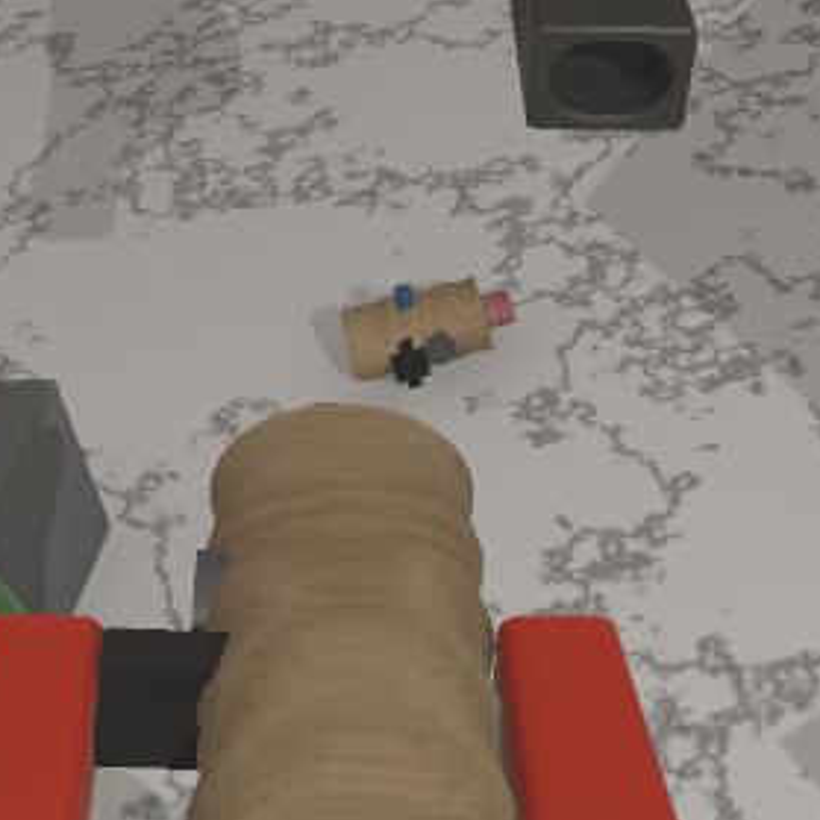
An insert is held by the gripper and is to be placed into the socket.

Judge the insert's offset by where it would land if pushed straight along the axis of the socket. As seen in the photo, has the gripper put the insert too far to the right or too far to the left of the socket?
It has put it too far to the left.

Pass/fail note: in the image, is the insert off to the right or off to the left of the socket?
Off to the left

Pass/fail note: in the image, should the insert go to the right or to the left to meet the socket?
To the right

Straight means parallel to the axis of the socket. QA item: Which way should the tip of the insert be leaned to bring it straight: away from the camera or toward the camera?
The tip should be leaned 10° toward the camera.

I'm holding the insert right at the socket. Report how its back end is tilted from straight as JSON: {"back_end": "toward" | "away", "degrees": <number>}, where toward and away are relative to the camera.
{"back_end": "toward", "degrees": 10}

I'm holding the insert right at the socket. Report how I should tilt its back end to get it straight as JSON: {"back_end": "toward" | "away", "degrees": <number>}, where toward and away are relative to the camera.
{"back_end": "away", "degrees": 10}

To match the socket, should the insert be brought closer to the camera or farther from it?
Closer

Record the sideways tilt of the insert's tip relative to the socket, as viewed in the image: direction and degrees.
Left, 3°

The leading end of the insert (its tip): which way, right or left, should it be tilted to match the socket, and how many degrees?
Right, 3°

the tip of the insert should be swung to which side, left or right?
right
